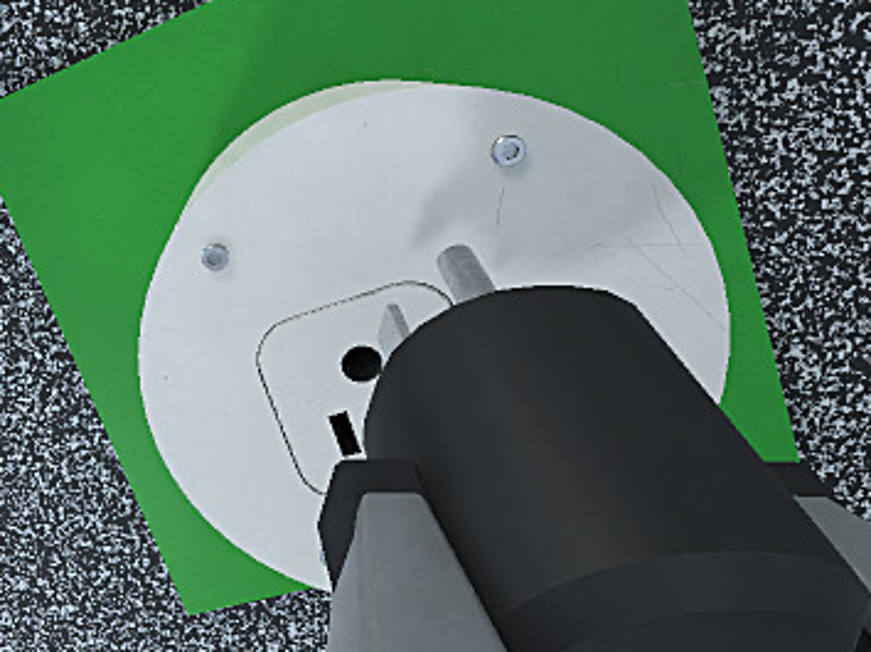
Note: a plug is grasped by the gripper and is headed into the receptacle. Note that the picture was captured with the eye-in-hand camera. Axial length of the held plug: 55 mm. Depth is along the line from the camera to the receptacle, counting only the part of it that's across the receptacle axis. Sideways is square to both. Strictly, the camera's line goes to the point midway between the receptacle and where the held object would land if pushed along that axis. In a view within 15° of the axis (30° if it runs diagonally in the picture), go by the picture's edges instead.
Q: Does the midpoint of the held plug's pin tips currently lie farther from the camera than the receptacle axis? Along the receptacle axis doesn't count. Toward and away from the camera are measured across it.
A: No
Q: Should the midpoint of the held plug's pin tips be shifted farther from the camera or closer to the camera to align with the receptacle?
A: Farther
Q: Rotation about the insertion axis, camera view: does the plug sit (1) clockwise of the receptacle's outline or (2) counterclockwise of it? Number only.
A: 1
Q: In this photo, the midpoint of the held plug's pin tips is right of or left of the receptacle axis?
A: Right
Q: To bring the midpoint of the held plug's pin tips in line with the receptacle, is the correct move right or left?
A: Left
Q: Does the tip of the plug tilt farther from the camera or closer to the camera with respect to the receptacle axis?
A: Closer
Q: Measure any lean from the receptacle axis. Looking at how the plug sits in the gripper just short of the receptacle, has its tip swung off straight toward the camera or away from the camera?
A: Its tip has swung 24.4° toward the camera.
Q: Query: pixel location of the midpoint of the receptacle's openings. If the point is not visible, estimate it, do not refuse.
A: [373, 396]
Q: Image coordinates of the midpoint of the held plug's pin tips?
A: [441, 291]
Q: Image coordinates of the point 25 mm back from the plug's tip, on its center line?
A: [514, 429]
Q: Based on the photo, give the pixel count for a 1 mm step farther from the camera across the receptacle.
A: 5.8
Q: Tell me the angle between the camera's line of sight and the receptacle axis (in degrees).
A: 24.6
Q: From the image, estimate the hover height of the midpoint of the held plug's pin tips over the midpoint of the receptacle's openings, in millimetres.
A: 12.2
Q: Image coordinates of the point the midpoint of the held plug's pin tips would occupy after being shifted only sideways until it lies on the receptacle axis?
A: [385, 429]
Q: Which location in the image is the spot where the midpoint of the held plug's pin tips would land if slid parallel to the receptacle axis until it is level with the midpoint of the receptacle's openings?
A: [423, 269]
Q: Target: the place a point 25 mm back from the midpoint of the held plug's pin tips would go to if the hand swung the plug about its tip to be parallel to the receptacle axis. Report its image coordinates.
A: [494, 355]
